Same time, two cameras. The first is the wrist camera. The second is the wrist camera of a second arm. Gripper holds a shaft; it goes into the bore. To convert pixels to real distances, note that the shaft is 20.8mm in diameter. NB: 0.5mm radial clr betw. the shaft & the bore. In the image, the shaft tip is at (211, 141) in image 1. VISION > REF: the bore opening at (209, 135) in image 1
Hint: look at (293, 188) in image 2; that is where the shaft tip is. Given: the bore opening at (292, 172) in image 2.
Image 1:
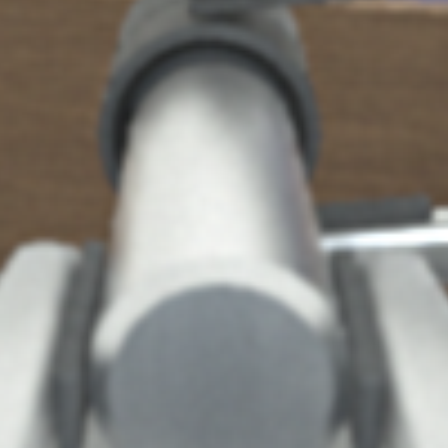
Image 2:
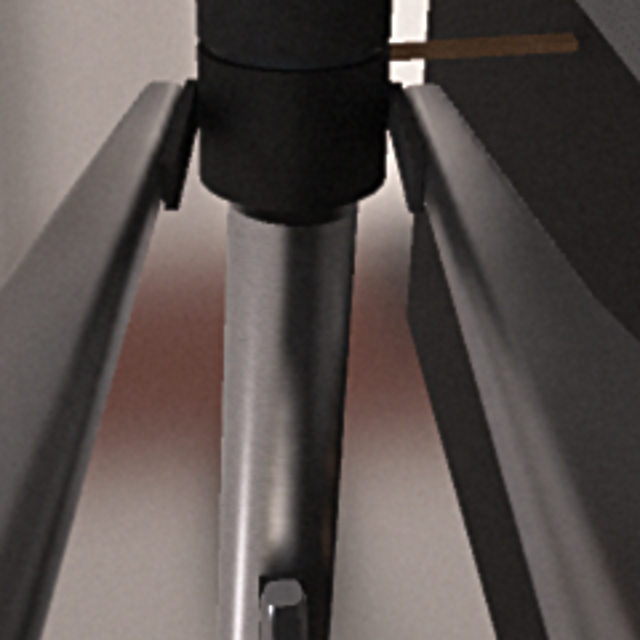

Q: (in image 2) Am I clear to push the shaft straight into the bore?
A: Yes. It's lined up and straight, so slide it straight in.
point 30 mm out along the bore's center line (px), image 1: (209, 198)
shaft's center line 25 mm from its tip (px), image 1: (213, 186)
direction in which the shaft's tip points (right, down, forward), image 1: [0.00, -0.28, 0.96]
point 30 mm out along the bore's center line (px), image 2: (291, 338)
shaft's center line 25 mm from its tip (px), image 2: (287, 328)
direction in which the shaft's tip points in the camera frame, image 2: [0.04, -0.96, -0.29]
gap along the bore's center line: 2.7 mm
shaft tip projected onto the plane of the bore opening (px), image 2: (293, 172)
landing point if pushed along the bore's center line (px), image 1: (211, 136)
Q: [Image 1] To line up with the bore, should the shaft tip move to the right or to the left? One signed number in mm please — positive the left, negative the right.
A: 0.3
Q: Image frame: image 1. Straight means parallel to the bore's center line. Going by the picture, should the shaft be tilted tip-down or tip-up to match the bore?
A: tip-up
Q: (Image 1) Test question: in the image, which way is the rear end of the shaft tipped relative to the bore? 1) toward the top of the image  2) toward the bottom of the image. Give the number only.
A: 1
